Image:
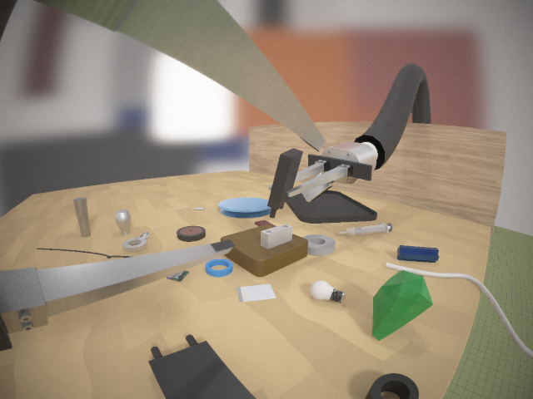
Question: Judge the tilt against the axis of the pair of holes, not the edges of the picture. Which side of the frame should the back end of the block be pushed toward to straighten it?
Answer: Left
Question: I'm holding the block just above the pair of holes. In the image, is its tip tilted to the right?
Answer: No
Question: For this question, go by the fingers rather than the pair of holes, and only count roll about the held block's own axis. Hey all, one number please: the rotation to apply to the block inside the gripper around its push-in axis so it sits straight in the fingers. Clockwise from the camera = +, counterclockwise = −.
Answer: 27°
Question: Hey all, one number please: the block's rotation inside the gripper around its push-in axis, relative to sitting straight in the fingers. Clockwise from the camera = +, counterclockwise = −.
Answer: -27°
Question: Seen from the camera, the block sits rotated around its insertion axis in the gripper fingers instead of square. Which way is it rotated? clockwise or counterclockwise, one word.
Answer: counterclockwise
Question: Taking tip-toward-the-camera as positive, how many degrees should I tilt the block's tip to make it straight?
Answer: 12 degrees
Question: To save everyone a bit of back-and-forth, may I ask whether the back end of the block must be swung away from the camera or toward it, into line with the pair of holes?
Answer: Away
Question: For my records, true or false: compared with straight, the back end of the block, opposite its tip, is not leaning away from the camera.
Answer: True
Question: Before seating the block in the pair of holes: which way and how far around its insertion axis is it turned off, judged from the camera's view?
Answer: counterclockwise 27°
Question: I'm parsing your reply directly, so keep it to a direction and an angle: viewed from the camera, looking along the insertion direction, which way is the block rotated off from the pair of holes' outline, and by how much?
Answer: counterclockwise 27°
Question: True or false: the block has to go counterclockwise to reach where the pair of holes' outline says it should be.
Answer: False.
